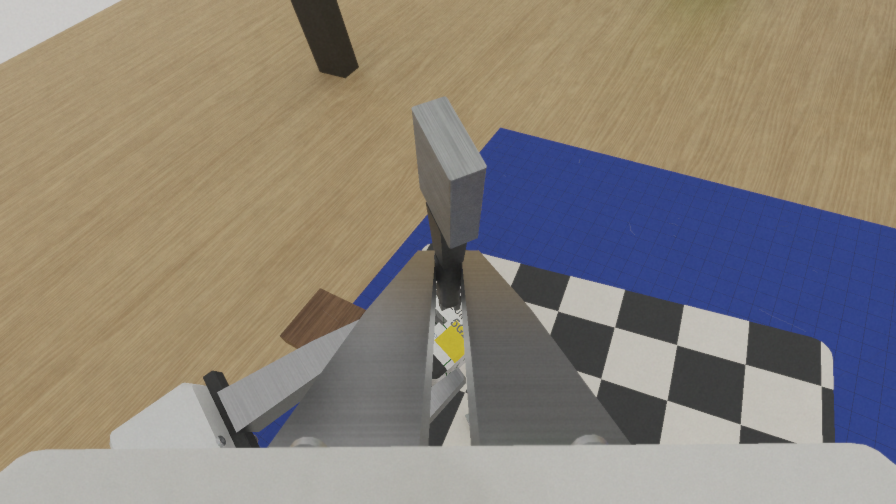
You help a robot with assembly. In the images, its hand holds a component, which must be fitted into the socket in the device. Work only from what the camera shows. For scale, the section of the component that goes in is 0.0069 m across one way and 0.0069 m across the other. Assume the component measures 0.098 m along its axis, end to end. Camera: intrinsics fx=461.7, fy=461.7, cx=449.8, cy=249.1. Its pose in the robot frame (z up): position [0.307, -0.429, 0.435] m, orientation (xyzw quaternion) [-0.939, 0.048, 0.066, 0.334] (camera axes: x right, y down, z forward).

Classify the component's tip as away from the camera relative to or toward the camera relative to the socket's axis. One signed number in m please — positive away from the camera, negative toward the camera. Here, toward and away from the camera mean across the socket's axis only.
-0.004

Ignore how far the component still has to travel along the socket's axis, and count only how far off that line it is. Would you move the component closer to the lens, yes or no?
No

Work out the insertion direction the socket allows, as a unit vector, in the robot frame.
[-0.14, 0.23, -0.96]

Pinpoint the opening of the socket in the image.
(435, 320)

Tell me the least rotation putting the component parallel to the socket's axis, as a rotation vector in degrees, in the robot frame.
[0, 0, 0]

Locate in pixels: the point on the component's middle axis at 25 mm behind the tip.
(448, 280)

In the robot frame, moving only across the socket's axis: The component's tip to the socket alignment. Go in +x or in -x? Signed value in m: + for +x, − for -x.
-0.006

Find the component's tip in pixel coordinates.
(448, 305)

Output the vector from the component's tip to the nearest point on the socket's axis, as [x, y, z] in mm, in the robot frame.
[-5.7, 3.6, 1.7]

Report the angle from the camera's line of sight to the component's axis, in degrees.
19.3

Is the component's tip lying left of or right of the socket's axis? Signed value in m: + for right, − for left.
+0.006

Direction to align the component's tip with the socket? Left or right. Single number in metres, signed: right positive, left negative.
-0.006

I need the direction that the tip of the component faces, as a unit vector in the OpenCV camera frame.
[0.00, 0.44, 0.90]

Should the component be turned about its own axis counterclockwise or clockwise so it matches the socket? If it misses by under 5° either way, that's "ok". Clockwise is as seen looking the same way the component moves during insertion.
Counterclockwise

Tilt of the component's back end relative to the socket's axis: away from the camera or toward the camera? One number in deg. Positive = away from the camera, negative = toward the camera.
0.0

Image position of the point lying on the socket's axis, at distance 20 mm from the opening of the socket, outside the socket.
(433, 305)

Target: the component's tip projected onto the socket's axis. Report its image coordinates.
(432, 296)

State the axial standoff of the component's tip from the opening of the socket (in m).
0.031

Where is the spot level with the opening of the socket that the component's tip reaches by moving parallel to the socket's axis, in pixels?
(448, 327)
